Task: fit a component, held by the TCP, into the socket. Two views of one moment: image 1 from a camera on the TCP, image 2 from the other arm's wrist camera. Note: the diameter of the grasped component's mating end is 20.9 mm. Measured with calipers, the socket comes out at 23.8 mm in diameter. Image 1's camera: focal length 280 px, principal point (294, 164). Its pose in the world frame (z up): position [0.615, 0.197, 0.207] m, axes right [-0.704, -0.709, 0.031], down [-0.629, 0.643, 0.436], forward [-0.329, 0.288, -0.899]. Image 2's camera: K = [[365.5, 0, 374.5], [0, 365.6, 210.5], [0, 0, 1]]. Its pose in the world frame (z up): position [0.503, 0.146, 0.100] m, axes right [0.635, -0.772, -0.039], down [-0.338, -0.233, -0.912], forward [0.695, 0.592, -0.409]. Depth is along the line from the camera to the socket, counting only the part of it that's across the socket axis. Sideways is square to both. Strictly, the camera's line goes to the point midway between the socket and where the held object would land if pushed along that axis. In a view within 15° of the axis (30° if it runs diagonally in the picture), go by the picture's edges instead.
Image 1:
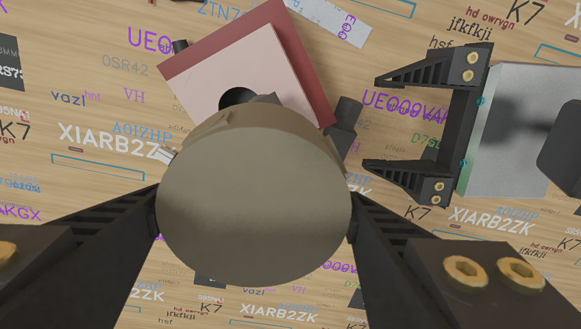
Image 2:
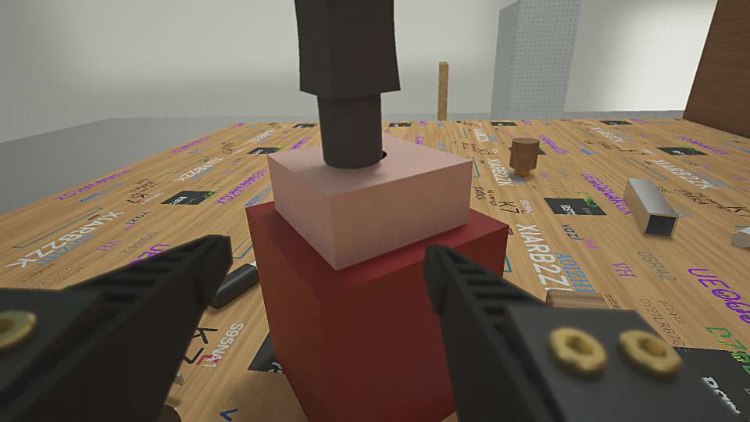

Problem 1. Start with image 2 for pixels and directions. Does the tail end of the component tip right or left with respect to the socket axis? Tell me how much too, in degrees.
0°
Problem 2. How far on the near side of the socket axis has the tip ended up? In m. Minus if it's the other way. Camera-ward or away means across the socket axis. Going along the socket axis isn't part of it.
+0.0123
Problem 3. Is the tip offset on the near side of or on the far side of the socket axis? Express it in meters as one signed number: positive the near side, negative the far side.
+0.0123
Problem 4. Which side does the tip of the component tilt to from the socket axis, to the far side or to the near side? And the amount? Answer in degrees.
2° to the far side
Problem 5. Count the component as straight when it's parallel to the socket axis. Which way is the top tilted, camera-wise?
Toward the camera.
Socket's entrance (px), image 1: (241, 110)
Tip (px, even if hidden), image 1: (264, 113)
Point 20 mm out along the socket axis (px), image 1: (235, 121)
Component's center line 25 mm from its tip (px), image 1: (263, 129)
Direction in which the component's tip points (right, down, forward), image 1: [-0.07, -0.44, 0.90]
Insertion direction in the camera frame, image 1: [-0.03, -0.44, 0.90]
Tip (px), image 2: (353, 159)
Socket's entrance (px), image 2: (356, 155)
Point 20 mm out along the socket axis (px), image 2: (353, 101)
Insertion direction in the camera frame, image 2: [0.04, 0.91, 0.41]
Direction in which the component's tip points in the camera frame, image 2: [0.04, 0.89, 0.45]
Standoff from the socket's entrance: 0.0021 m
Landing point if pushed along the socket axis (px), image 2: (353, 164)
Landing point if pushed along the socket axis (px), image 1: (264, 112)
